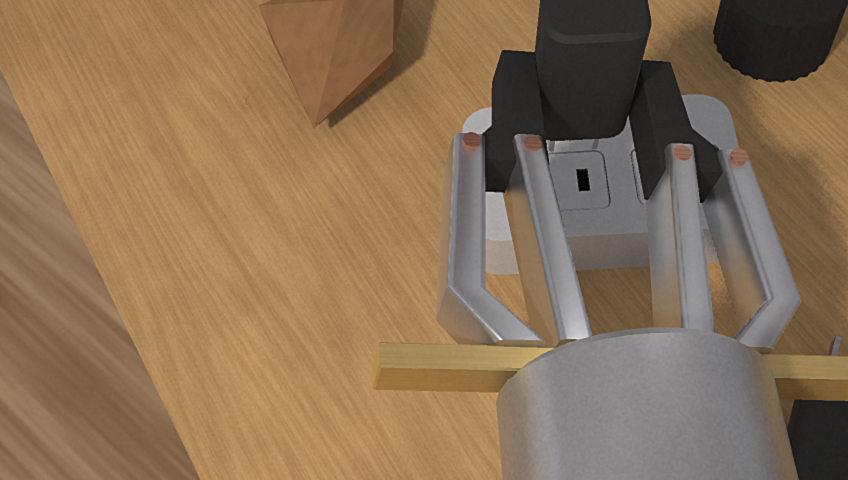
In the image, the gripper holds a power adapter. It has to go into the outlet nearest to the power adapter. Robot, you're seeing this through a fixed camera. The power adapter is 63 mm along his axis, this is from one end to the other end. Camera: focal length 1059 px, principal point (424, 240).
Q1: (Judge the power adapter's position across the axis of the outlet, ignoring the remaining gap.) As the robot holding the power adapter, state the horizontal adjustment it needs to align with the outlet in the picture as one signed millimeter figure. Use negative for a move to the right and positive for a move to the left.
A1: +1.6 mm

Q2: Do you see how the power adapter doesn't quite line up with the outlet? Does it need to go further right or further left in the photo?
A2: It needs to go further left.

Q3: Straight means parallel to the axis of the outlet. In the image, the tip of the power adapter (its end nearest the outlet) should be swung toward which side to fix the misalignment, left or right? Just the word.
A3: right

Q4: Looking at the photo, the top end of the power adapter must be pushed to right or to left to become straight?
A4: left

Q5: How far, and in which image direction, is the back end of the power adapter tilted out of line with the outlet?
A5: 3° to the right

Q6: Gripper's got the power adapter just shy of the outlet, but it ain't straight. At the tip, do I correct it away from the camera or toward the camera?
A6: Toward

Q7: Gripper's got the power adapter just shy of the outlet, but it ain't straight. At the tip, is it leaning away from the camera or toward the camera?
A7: Away
